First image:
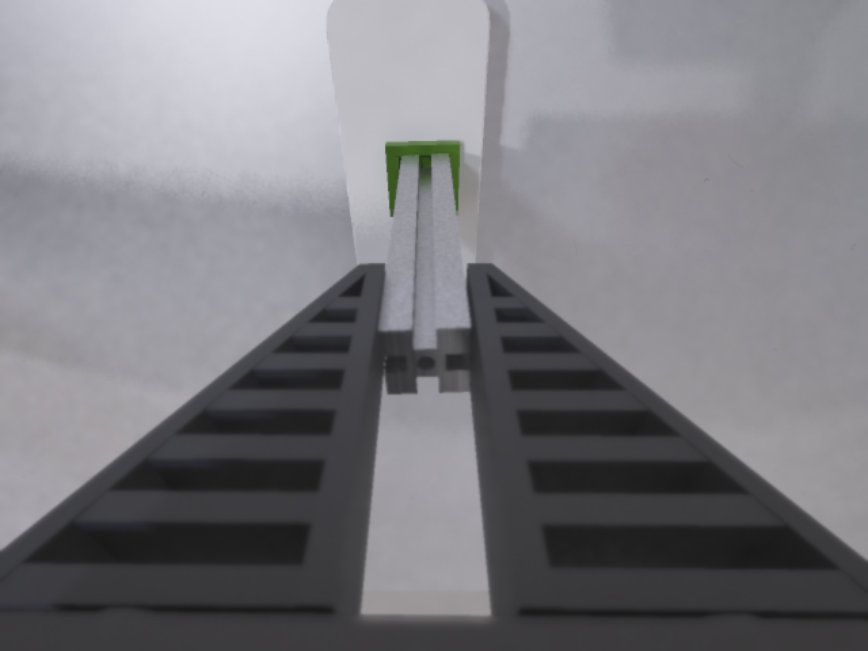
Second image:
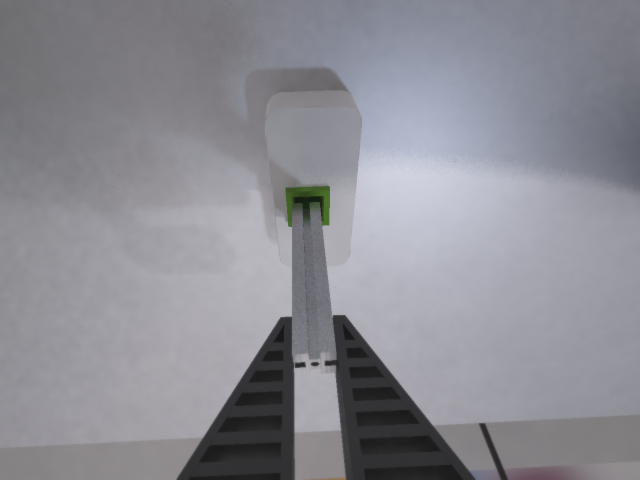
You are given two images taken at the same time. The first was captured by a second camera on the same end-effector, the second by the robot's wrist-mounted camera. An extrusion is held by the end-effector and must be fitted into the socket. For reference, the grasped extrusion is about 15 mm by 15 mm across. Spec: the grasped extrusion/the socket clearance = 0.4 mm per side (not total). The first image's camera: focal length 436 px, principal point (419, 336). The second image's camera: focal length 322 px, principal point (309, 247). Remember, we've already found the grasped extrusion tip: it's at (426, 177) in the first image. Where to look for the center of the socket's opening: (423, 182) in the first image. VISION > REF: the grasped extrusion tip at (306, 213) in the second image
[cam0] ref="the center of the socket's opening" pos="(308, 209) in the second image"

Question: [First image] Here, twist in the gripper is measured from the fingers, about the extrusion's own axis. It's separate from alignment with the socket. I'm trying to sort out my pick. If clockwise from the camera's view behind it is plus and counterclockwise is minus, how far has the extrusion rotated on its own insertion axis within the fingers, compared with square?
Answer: -3°

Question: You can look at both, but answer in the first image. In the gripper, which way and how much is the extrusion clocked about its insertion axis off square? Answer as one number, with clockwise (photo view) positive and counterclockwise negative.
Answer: -3°

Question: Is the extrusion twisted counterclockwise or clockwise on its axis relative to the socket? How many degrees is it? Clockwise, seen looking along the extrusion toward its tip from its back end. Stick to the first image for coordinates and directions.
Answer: 2 degrees counterclockwise

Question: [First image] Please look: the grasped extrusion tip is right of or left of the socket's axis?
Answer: Right

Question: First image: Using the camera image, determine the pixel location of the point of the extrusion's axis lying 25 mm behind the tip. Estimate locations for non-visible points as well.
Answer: (426, 209)

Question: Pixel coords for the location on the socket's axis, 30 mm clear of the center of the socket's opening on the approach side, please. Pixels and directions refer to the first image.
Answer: (422, 221)

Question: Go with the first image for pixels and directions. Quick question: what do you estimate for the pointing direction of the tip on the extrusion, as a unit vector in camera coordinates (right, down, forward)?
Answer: [0.01, -0.64, 0.77]

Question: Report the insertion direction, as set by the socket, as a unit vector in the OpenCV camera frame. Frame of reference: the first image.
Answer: [0.01, -0.64, 0.77]

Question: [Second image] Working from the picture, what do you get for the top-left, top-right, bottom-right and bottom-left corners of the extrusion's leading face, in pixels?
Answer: (292, 203), (319, 201), (320, 223), (294, 225)

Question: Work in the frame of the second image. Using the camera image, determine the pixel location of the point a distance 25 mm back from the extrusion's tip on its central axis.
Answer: (308, 243)

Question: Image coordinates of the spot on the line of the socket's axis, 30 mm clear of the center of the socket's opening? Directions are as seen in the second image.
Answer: (310, 245)

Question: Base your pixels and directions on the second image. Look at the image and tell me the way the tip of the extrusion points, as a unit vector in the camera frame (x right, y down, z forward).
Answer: [-0.04, -0.67, 0.74]

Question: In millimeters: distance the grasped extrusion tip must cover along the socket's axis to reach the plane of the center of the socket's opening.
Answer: 1.2 mm

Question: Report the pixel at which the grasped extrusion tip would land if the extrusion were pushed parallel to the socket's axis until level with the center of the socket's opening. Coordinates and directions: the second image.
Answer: (306, 212)

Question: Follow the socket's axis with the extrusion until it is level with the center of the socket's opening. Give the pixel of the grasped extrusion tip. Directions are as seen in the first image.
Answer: (426, 176)
